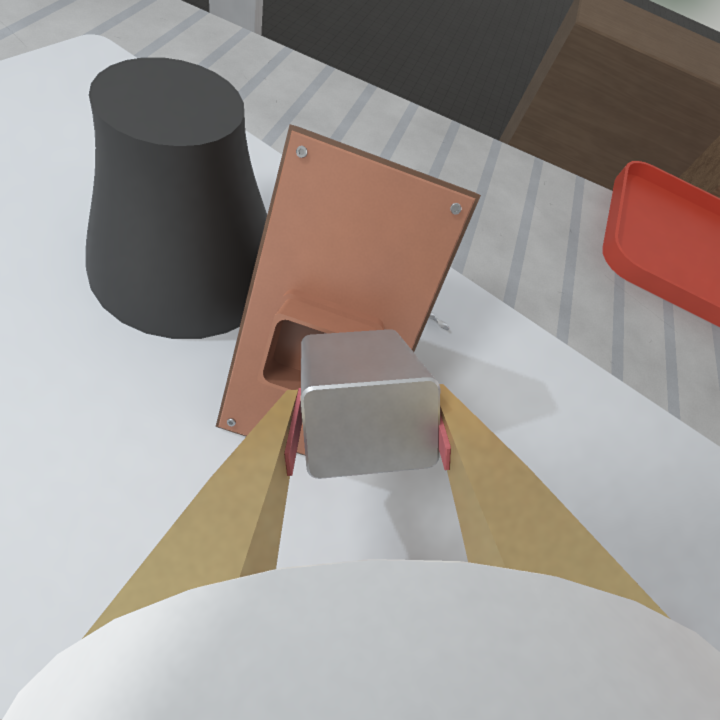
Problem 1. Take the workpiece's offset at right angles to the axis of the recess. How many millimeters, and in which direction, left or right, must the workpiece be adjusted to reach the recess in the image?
12.8 mm, left

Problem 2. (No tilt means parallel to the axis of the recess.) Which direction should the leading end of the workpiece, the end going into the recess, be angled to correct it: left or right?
right

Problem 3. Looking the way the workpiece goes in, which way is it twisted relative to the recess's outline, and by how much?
Counterclockwise, 20.9°

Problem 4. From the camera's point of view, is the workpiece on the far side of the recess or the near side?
The near side

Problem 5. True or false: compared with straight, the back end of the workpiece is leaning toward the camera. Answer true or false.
true
